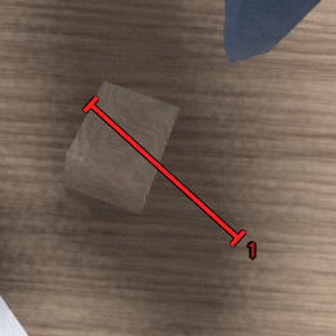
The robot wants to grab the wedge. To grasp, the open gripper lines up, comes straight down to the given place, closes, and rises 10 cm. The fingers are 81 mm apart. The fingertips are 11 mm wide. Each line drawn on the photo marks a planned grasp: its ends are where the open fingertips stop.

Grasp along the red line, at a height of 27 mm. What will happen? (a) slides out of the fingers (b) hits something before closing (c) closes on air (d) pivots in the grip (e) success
a
